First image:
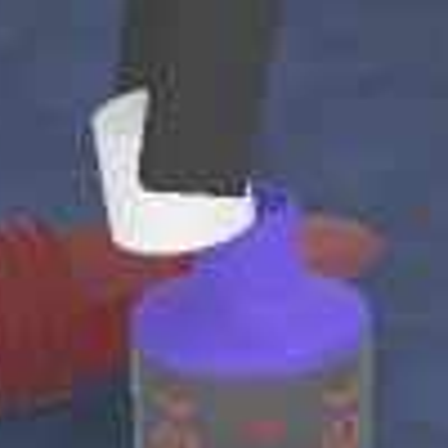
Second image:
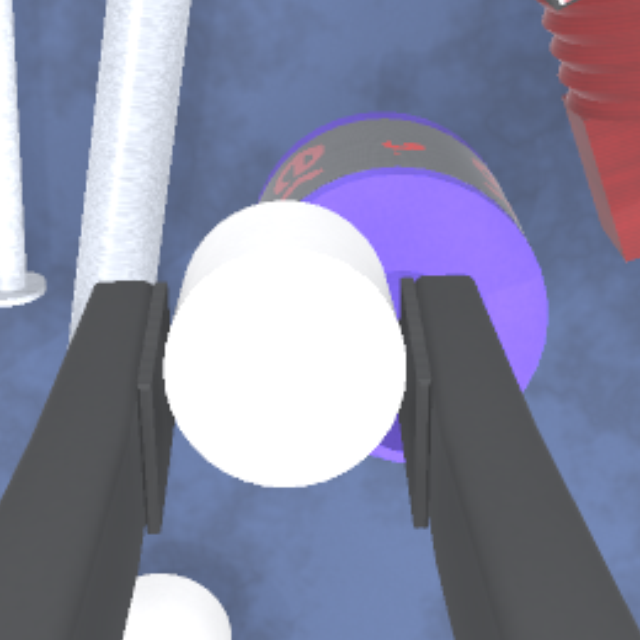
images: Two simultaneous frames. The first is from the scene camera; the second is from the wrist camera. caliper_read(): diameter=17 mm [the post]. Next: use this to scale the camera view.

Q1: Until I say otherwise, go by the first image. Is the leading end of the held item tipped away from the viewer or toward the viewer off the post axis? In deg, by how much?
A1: away, 1°

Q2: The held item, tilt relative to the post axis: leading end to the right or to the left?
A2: right

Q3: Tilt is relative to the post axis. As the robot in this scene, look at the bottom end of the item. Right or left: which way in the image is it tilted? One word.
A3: right

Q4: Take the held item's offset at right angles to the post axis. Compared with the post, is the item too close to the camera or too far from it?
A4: Too close
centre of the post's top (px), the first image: (247, 201)
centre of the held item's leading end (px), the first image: (183, 225)
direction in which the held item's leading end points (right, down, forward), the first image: [0.17, 0.89, 0.43]
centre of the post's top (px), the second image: (413, 395)
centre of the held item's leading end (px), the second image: (285, 302)
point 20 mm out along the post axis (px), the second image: (434, 501)
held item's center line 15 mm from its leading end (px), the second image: (285, 351)
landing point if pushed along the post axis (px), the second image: (285, 293)
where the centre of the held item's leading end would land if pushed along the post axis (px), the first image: (183, 239)
